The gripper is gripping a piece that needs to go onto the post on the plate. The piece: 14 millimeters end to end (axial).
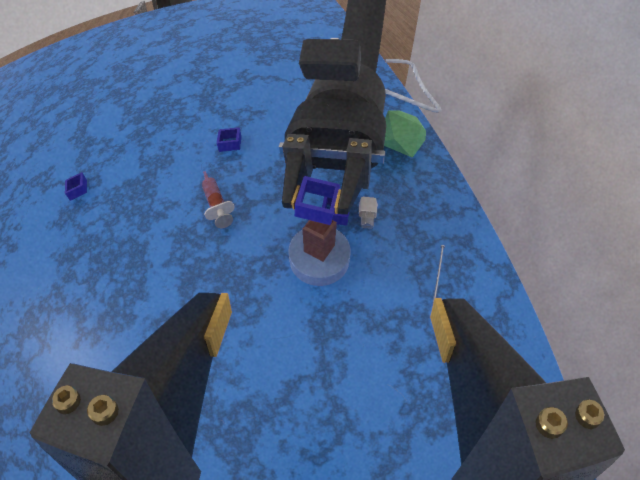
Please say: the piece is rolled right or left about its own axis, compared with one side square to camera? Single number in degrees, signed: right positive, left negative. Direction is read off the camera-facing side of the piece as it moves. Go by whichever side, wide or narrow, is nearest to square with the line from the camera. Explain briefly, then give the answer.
Across its bottom, its midline runs from (298, 201) to (334, 210)
Square to the camera, that would run from (298, 203) to (334, 209)
So it's rolled about 5° left
Final answer: -5

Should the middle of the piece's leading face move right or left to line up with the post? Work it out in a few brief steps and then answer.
Bottom at (316, 206), post at (319, 223)
Gap along the axis ≈ 27.8 mm
Pushed straight on, it lands at (316, 227)
Its miss has a component of 3.4 px left
Scale that way ≈ 1.24 px/mm
Offset = 3.4 / 1.24 = 2.7 mm
Final answer: right

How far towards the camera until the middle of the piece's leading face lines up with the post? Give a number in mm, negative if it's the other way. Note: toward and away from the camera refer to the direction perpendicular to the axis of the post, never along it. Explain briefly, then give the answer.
Bottom at (316, 206), post at (319, 223)
Gap along the axis ≈ 27.8 mm
Pushed straight on, it lands at (316, 227)
Its miss has a component of 4.1 px towards the camera
Scale that way ≈ 1.01 px/mm
Offset = 4.1 / 1.01 = 4.1 mm
Final answer: -4.1

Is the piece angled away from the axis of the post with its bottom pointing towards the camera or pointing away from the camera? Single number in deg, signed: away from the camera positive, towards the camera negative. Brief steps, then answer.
If it were straight, the piece would be seen about 39° from end-on
It's seen about 36° from end-on
Its top leans 39 - 36 = 3° towards the camera, so its bottom points away from the camera
Final answer: 3

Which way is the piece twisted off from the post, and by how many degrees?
Counterclockwise, 19°
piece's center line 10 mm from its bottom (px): (317, 198)
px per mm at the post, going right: 1.2
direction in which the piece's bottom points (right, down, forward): [-0.13, 0.49, 0.86]
